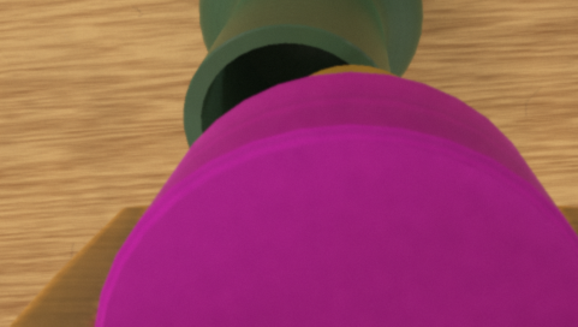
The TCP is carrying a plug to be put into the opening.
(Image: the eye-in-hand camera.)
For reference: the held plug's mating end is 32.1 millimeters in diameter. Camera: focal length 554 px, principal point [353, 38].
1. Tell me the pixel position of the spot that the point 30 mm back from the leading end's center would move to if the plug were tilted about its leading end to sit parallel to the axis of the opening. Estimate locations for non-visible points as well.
[355, 290]
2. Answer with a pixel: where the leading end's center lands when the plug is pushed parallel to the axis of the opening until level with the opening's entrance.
[352, 121]
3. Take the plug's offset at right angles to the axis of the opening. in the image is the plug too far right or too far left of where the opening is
too far right
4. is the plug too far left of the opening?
no
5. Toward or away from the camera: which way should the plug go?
Away from the camera
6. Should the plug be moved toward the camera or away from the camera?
away from the camera
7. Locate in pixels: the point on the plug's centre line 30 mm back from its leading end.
[353, 260]
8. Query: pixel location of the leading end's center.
[353, 150]
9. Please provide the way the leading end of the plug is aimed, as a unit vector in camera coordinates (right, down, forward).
[0.00, -0.22, 0.98]
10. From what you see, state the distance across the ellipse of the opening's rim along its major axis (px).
179 px
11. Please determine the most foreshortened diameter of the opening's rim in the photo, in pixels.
157 px
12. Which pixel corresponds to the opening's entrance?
[290, 126]
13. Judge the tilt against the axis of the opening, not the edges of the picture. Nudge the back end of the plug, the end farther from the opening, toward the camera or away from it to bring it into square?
Away from it
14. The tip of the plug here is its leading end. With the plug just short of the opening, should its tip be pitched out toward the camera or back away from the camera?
Out toward the camera
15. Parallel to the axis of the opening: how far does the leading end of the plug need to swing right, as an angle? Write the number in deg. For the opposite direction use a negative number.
-1
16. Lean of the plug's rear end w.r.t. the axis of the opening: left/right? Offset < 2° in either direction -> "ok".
ok
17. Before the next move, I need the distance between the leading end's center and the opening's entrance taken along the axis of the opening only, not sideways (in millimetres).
10 mm
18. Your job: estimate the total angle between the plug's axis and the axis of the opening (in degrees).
8°
